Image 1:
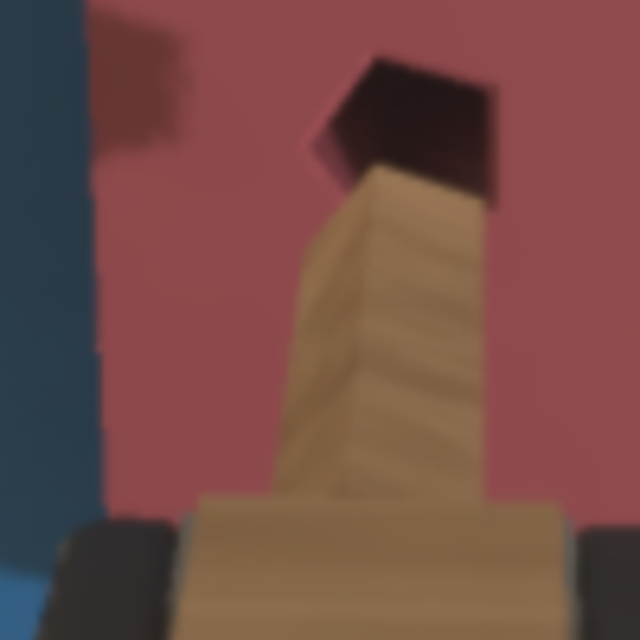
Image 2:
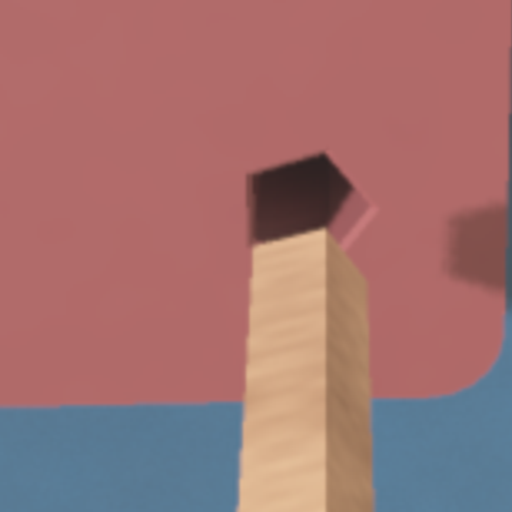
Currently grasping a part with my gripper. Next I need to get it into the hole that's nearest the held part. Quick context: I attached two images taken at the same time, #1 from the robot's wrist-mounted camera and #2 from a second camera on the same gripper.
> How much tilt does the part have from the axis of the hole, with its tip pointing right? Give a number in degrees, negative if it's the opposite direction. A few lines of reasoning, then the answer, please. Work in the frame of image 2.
Tip at (304, 279)
30 mm back along its center line: (300, 470)
If it were straight, that would be at (297, 470)
The difference has a component of 3.1 px right
At about 11.9 px/mm, that's 3.1 / 11.9 = 0.3 mm
Its tail end leans asin(0.3 / 30) = 1° that way, so its tip points left
Answer: -1
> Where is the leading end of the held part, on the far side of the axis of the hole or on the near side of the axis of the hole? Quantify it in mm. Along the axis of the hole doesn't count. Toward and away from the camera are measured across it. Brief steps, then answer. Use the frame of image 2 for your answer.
Image 2: tip at (304, 279), hole at (306, 210)
Image 1: tip at (402, 252), hole at (407, 148)
Let g be the gap along the axis, d the offset away from image 2's camera, and s the offset to the right in image 2
s ≈ 0.0 mm
In image 2 it looks 6.7 mm out along the axis: 0.51 g + 0.86 d = 6.7
In image 1 it looks 6.5 mm out along the axis: 0.35 g - 0.94 d + 0.01 s = 6.5
Solving: g = 15.2 mm, d = -1.2 mm
Answer: 1.2 mm to the near side
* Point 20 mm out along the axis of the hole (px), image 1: (402, 262)
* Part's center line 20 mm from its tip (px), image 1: (393, 385)
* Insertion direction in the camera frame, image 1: [-0.09, -0.25, 0.96]
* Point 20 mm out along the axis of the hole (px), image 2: (302, 317)
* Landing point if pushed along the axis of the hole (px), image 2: (306, 199)
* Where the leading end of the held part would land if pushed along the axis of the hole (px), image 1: (406, 165)
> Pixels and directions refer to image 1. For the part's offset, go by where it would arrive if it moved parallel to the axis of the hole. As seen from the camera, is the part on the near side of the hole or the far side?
far
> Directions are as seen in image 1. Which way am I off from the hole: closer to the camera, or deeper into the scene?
Deeper into the scene.
